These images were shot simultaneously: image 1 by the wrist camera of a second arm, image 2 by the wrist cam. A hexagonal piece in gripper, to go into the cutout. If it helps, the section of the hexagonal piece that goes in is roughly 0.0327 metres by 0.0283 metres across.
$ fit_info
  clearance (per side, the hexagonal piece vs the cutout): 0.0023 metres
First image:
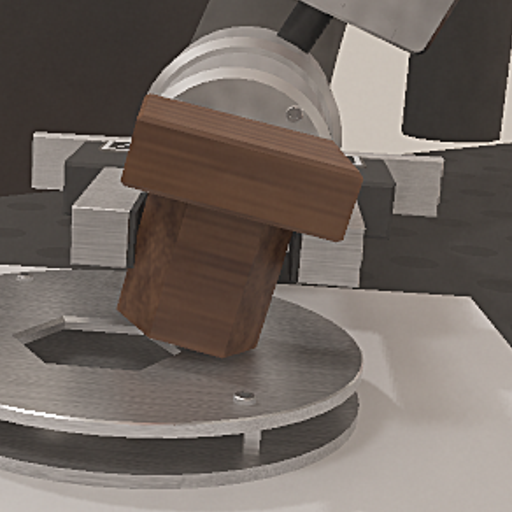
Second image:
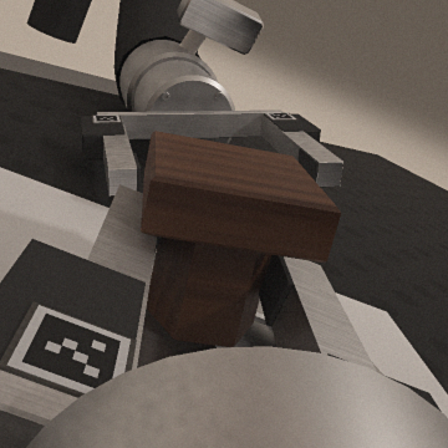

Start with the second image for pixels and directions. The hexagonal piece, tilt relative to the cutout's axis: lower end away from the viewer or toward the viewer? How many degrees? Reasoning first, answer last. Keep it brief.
If it were straight, the hexagonal piece would be seen about 63° from end-on
It's seen about 59° from end-on
Its top leans 63 - 59 = 4° toward the viewer, so its lower end points away from the viewer
=> Away, 4°
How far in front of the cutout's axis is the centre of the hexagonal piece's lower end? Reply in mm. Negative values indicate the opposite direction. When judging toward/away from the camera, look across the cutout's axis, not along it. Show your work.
The second image: lower end at (199, 314), cutout at (252, 337)
The first image: lower end at (185, 328), cutout at (98, 341)
Let g be the gap along the axis, d the offset away from the second image's camera, and s the offset to the right in the second image
s ≈ -16.8 mm
In the second image it looks -1.9 mm out along the axis: 0.89 g + 0.45 d + 0.02 s = -1.9
In the first image it looks 4.1 mm out along the axis: 0.95 g - 0.29 d + 0.13 s = 4.1
Solving: g = 3.5 mm, d = -10.3 mm
=> 10.3
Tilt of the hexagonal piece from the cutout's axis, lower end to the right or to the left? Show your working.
Lower end at (199, 314)
30 mm back along its center line: (221, 221)
If it were straight, that would be at (242, 226)
The difference has a component of 20.4 px to the left
At about 3.59 px/mm, that's 20.4 / 3.59 = 5.7 mm
Its top leans asin(5.7 / 30) = 11° that way, so its lower end points to the right
=> Right
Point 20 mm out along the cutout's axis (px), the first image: (103, 256)
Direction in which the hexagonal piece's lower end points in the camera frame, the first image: [-0.23, 0.93, 0.27]
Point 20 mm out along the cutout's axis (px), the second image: (280, 283)
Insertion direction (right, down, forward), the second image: [-0.39, 0.89, 0.23]
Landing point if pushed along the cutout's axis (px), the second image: (195, 324)
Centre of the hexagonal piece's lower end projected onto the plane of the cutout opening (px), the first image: (184, 343)
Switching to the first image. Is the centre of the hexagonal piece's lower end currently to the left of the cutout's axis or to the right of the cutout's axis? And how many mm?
Right, 19.4 mm
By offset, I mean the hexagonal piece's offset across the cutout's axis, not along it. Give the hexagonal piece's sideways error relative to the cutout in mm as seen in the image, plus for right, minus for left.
+19.4 mm
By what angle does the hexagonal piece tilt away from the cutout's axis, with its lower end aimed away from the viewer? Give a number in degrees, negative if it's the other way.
0
